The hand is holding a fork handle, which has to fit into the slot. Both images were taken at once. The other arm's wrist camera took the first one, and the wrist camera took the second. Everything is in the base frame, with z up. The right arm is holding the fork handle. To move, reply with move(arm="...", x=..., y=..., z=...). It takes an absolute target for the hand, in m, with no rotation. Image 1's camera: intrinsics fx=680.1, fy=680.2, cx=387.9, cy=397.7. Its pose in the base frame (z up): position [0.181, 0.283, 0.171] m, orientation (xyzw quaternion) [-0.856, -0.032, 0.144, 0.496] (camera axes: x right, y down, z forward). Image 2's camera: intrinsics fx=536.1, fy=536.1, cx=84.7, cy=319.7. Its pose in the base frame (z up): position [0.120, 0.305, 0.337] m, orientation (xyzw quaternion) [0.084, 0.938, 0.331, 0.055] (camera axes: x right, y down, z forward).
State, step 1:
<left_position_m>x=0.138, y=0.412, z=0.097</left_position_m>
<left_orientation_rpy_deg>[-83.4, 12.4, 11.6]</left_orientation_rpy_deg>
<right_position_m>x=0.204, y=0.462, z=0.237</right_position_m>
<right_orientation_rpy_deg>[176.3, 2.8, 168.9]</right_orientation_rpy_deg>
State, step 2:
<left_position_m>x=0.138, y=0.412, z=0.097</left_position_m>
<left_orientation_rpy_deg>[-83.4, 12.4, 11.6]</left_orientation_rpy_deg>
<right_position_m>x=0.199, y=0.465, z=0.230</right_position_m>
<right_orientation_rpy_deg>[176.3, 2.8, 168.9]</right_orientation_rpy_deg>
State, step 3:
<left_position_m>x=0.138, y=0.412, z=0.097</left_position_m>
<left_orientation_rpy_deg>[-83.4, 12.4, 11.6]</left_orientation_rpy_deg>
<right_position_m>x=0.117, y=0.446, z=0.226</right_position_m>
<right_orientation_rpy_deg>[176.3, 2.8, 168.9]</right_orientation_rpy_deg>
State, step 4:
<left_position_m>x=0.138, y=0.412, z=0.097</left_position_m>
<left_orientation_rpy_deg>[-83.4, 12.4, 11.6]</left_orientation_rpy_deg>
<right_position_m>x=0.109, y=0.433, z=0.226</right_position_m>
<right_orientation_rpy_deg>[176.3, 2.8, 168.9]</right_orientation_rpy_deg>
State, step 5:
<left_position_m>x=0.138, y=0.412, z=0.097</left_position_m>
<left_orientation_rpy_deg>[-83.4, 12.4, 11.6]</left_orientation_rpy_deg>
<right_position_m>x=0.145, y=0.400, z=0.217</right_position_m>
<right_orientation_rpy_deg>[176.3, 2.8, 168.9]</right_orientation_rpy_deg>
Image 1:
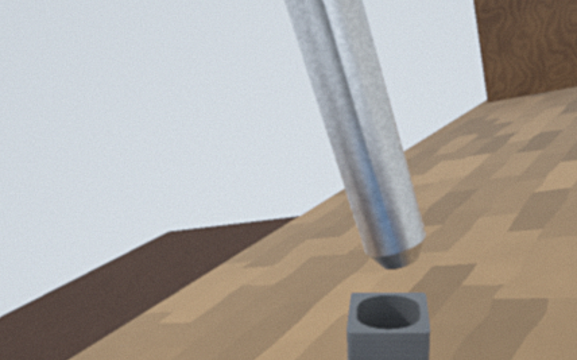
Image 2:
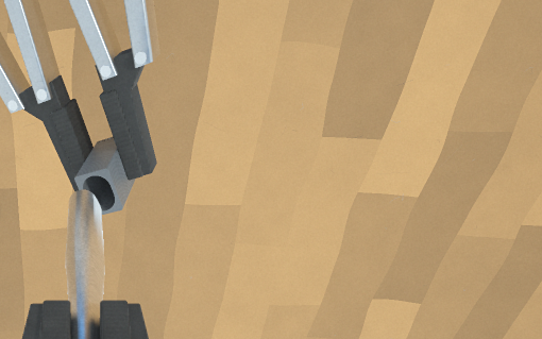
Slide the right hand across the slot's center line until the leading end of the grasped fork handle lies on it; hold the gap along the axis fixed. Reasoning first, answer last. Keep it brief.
Now at x=0.145, y=0.400, z=0.217
Move by x=-0.003, y=0.002, z=0.001
x: 0.145 - 0.003 = 0.142
y: 0.400 + 0.002 = 0.402
z: 0.217 + 0.001 = 0.218
Answer: move(arm="right", x=0.142, y=0.402, z=0.218)

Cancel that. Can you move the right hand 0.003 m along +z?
move(arm="right", x=0.145, y=0.400, z=0.220)

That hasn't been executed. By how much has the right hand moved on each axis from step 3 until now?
x=0.028, y=-0.046, z=-0.009

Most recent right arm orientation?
[176.3, 2.8, 168.9]
